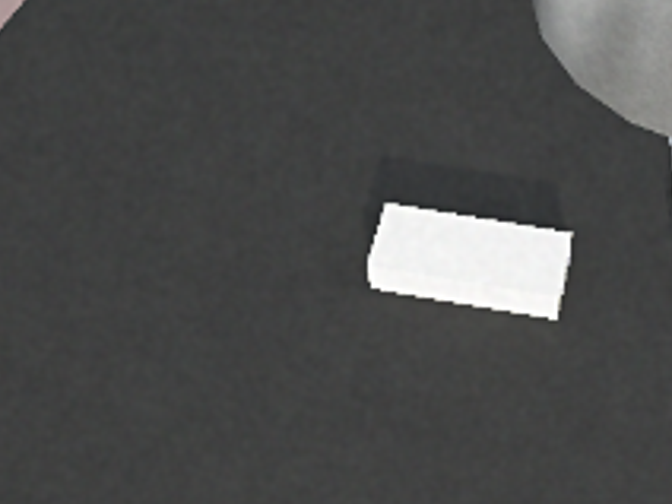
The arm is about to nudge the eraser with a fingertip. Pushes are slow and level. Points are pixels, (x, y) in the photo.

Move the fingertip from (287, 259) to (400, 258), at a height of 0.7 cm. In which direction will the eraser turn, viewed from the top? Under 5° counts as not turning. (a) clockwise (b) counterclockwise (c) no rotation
c
